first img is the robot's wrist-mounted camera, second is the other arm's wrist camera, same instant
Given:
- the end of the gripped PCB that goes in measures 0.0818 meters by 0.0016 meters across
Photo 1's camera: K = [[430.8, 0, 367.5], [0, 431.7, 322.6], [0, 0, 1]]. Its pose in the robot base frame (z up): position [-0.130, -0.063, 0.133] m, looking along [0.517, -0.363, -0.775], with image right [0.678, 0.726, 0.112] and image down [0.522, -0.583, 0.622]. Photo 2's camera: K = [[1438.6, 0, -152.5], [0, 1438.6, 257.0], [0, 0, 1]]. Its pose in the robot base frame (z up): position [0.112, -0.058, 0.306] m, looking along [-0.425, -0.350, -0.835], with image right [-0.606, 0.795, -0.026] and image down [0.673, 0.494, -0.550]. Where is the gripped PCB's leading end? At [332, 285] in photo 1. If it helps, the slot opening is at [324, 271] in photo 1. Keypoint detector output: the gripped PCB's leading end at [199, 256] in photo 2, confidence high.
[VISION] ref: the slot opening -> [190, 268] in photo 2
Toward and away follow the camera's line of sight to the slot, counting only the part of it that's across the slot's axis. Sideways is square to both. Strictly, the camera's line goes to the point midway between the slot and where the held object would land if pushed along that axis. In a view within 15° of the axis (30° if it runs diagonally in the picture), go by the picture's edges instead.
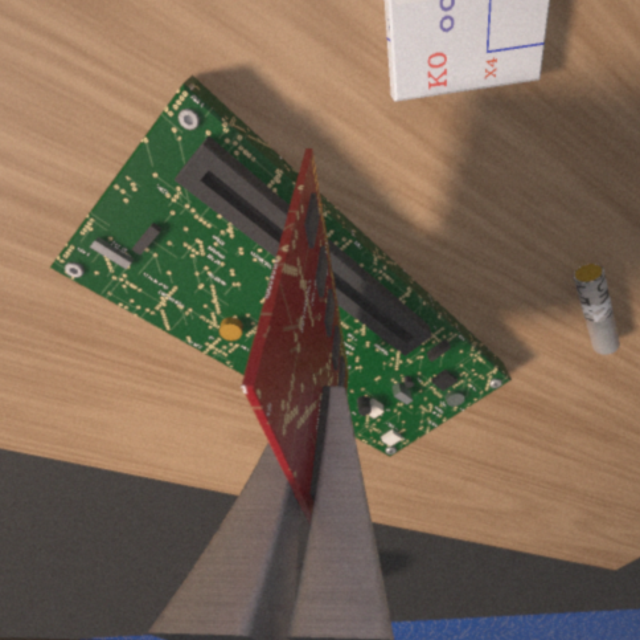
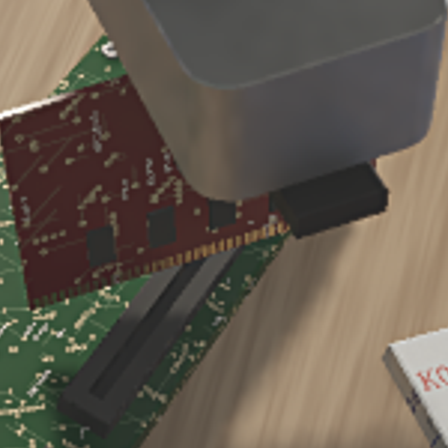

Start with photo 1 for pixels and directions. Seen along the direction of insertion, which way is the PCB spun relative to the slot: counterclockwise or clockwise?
It's spun clockwise.
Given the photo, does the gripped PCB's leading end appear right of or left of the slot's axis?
right
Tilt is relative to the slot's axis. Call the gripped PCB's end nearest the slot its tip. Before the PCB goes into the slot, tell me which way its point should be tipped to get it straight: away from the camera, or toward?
Away
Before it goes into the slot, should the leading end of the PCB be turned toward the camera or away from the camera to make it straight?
away
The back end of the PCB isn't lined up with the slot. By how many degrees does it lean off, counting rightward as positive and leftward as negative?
-8°
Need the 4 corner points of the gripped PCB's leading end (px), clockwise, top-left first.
[307, 156], [314, 156], [348, 366], [343, 366]
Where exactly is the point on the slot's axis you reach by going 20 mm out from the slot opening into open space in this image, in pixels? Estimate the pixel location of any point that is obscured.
[327, 311]
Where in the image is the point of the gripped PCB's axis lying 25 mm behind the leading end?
[323, 353]
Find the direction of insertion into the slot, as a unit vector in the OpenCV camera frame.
[-0.11, -0.62, 0.77]
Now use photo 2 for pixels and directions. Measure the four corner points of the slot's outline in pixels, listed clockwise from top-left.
[268, 149], [282, 157], [102, 400], [87, 391]
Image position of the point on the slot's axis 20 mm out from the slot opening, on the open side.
[205, 219]
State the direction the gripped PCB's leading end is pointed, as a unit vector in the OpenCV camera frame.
[0.20, 0.63, 0.75]
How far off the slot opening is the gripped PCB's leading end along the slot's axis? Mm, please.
8 mm
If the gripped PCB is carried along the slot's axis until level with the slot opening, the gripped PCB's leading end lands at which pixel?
[193, 275]
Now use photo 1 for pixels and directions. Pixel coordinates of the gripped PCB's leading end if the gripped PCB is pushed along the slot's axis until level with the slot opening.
[331, 270]
